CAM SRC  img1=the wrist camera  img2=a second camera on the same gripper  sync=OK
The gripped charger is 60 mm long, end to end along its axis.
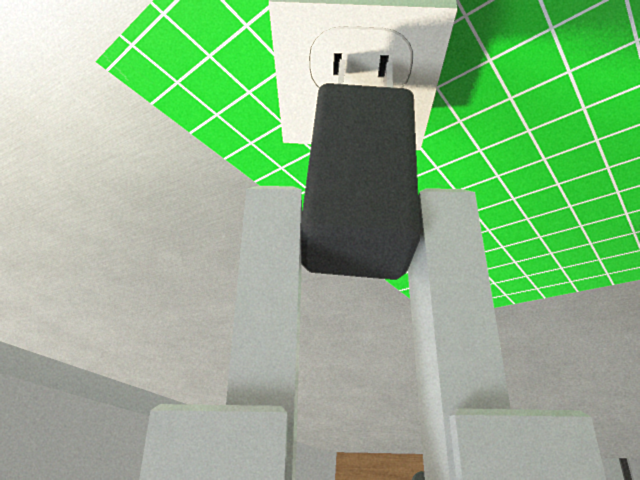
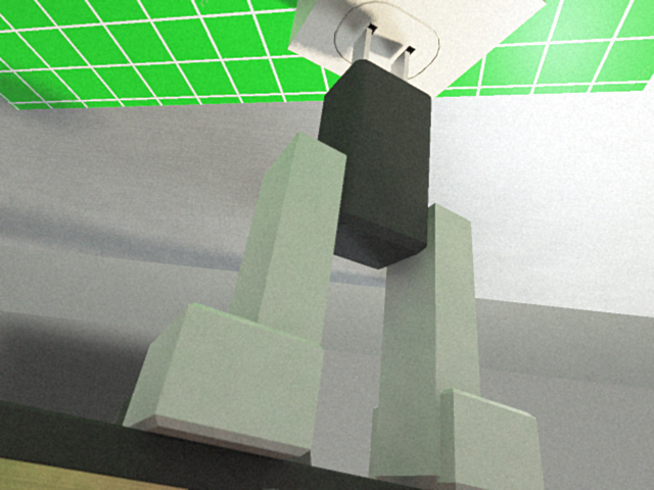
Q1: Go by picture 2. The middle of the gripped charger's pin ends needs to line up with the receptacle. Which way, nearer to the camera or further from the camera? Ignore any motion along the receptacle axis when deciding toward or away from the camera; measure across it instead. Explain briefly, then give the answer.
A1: Picture 2: tip at (381, 47), receptacle at (386, 45)
Picture 1: tip at (365, 70), receptacle at (360, 65)
Let g be the gap along the axis, d the offset away from picture 2's camera, and s the offset to the right in picture 2
s ≈ -1.1 mm
In picture 2 it looks 0.5 mm out along the axis: 0.67 g + 0.74 d = 0.5
In picture 1 it looks 1.2 mm out along the axis: 0.59 g - 0.7 d + 0.4 s = 1.2
Solving: g = 1.7 mm, d = -0.9 mm
=> further
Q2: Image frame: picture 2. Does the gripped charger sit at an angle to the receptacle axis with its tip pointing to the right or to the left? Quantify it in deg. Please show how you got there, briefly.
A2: Tip at (381, 47)
50 mm back along its center line: (366, 208)
If it were straight, that would be at (366, 208)
The difference has a component of 0.0 px to the right
At about 4.4 px/mm, that's 0.0 / 4.4 = 0.0 mm
Its back end leans asin(0.0 / 50) = 0° that way
=> 0°
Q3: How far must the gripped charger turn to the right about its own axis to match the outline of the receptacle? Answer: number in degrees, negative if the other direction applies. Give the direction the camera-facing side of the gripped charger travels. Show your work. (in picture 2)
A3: Across its tip, its midline runs from (360, 34) to (402, 59)
Matched to the receptacle, that would run from (360, 35) to (402, 58)
So it's rolled about 2° to the right
=> -2
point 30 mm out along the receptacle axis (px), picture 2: (378, 133)
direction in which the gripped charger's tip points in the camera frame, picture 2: [0.12, -0.91, 0.40]
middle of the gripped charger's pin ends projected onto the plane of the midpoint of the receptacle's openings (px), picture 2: (382, 42)
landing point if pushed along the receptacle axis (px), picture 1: (365, 66)
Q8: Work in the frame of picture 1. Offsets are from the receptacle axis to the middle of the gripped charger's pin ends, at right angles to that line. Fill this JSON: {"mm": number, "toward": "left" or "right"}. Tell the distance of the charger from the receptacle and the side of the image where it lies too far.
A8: {"mm": 1.4, "toward": "right"}
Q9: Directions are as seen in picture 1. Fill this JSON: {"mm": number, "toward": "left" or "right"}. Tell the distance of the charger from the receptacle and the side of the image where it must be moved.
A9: {"mm": 1.4, "toward": "left"}
